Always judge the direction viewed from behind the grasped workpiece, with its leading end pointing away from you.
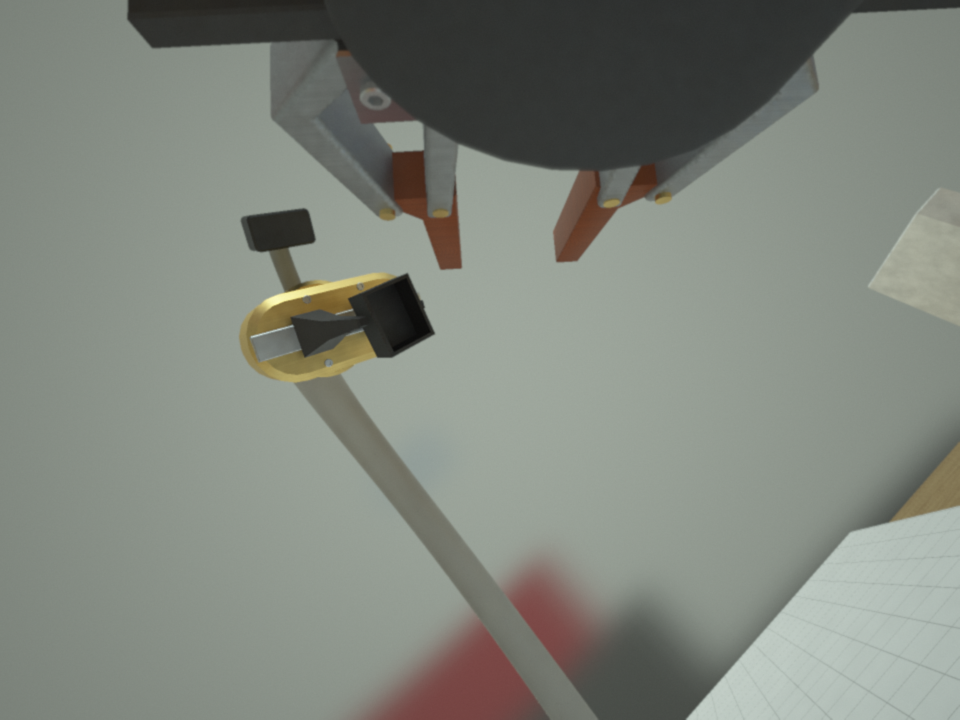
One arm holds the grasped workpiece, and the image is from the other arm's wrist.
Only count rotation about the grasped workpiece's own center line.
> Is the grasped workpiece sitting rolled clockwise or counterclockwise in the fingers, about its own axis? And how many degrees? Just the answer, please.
Clockwise, 9 degrees
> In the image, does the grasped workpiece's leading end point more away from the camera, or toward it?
Toward
